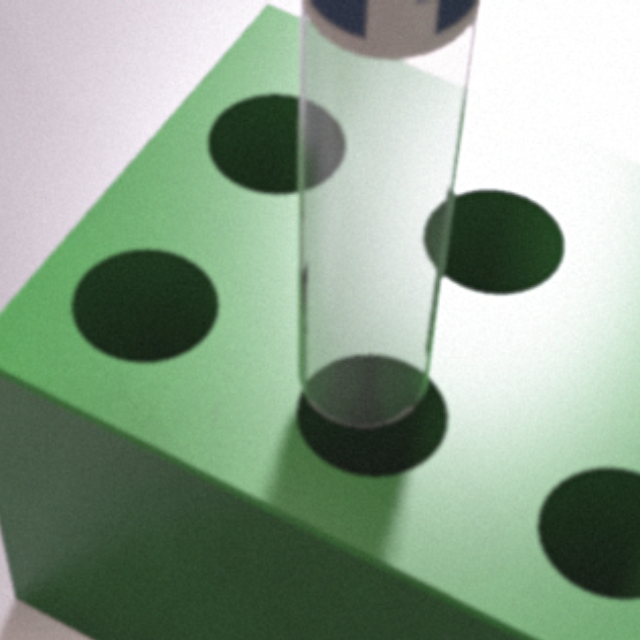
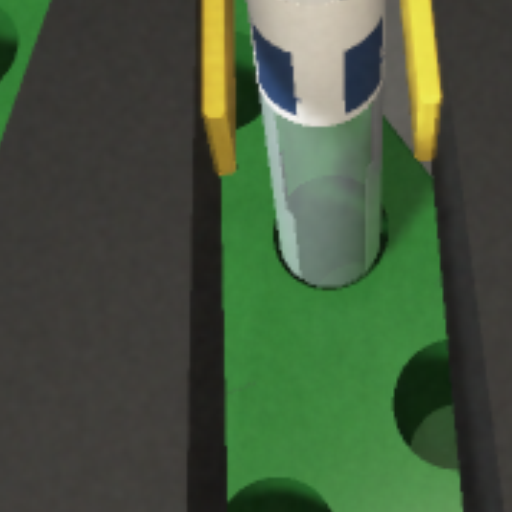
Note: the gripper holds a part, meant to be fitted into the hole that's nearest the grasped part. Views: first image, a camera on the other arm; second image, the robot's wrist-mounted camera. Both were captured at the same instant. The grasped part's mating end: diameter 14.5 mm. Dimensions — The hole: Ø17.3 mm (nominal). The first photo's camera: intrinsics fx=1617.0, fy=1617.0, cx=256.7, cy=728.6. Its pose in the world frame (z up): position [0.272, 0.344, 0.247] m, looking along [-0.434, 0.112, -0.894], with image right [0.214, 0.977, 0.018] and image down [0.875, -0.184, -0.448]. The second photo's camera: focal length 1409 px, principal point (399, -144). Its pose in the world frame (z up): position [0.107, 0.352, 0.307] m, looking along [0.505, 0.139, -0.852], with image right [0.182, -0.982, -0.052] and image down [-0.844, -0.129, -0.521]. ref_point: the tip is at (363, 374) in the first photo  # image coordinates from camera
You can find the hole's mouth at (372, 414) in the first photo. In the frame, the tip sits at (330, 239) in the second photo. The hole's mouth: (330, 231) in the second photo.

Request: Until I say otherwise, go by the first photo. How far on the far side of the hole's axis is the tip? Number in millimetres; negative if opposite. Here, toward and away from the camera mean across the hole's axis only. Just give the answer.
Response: 2.0

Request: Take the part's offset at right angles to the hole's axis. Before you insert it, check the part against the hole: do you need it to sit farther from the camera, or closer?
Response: Closer

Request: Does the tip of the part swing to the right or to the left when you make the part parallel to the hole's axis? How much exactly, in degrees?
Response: 1.4 deg left

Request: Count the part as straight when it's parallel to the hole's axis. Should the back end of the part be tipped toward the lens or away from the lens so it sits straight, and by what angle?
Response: Away from the lens, 5.7°

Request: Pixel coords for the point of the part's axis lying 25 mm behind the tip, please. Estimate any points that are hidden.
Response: (373, 228)

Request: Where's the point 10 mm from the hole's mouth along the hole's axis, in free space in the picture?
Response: (380, 356)

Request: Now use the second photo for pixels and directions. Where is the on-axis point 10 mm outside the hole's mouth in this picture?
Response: (324, 210)

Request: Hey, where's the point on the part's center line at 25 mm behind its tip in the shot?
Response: (326, 170)

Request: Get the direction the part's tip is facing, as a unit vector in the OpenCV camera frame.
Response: [-0.02, 0.58, 0.81]

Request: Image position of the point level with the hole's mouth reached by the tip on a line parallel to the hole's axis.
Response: (333, 248)

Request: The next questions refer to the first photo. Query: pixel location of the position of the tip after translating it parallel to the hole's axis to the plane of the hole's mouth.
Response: (360, 398)
